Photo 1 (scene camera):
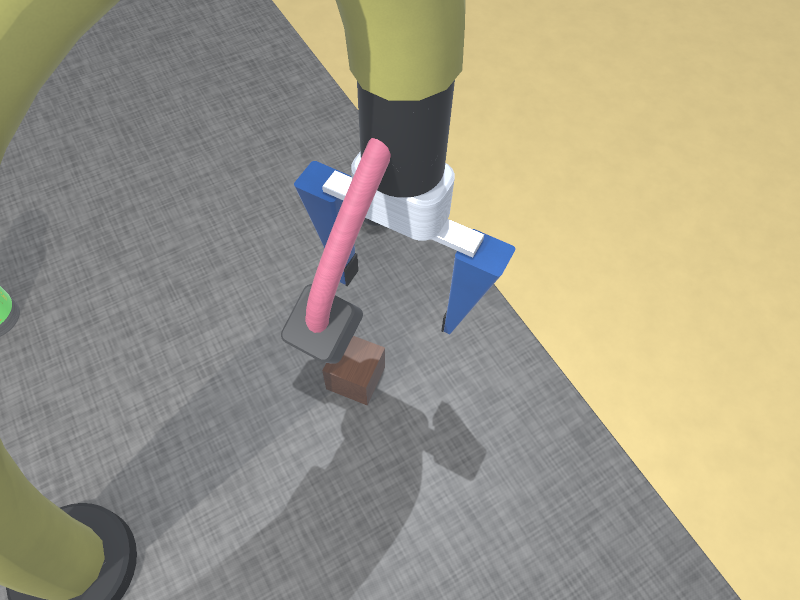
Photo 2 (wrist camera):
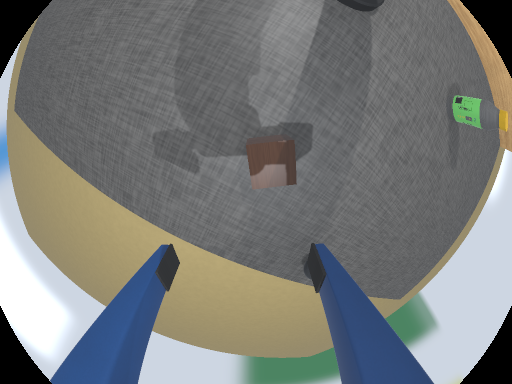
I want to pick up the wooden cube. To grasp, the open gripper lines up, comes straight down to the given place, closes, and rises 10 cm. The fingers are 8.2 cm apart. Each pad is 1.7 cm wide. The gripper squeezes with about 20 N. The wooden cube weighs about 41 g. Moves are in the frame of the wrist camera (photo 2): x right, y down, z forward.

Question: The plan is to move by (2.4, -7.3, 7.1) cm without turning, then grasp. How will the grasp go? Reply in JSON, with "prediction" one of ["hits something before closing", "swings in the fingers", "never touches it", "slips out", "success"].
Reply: {"prediction": "success"}
